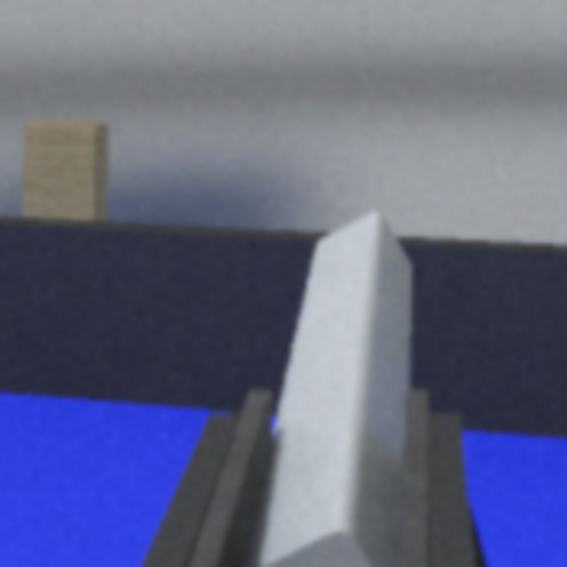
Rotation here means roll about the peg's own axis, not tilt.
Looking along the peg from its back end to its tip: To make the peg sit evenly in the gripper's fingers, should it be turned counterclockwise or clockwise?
Clockwise
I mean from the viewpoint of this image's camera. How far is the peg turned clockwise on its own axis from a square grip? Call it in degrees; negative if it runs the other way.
-29
